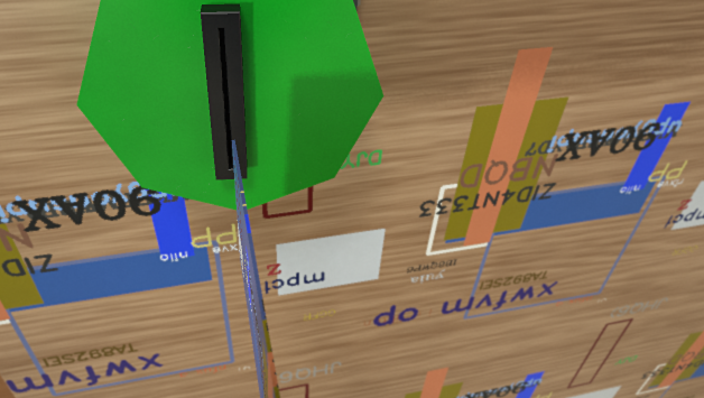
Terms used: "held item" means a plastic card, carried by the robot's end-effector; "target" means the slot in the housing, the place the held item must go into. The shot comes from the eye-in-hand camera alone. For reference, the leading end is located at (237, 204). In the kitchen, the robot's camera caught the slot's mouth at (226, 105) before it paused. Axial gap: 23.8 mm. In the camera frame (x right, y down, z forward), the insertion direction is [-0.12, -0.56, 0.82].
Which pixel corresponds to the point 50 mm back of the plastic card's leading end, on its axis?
(261, 354)

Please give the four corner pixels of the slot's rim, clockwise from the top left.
(218, 30), (224, 30), (233, 167), (228, 167)

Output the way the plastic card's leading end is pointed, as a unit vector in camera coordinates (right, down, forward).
[-0.22, -0.61, 0.76]

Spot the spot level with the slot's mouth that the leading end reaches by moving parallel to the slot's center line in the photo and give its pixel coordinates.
(237, 159)

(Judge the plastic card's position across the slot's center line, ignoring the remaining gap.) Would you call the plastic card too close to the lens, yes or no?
No

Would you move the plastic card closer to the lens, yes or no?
Yes

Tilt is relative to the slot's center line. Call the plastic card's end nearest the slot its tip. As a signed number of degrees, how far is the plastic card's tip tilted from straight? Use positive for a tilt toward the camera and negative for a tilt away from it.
+3°

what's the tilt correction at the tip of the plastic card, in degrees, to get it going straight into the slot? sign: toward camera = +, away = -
-3°

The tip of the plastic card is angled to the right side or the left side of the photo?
It is angled to the left side.
